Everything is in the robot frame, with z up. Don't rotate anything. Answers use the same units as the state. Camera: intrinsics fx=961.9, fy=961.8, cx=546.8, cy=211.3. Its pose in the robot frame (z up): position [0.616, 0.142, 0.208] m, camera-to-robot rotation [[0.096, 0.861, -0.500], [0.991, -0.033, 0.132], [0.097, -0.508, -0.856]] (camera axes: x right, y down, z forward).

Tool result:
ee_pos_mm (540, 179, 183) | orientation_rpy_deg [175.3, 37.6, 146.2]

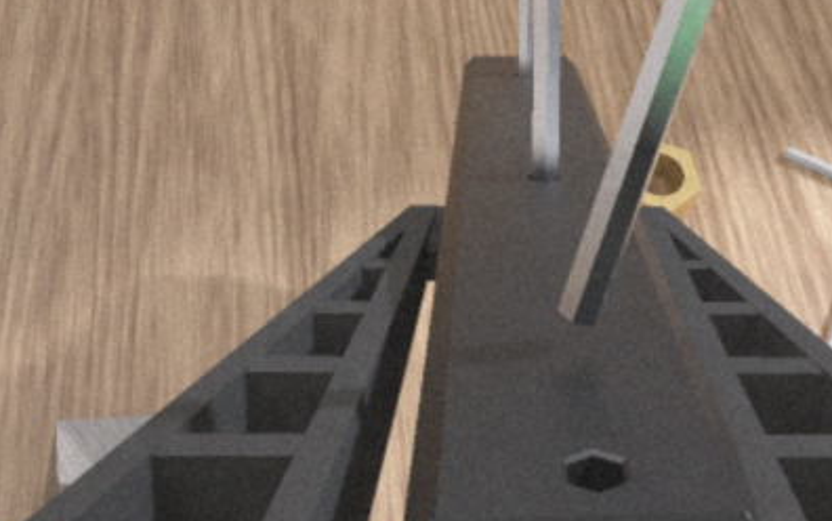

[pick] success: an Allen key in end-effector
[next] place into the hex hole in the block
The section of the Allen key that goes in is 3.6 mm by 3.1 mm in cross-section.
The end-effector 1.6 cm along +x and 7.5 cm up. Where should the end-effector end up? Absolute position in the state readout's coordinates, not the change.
(556, 179, 258)
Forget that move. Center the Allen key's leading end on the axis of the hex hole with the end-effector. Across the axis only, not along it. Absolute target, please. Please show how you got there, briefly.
Now at (540, 179, 183)
Move by (13, -2, 11)
x: 540 + 13 = 553
y: 179 - 2 = 177
z: 183 + 11 = 194
=> (553, 177, 194)
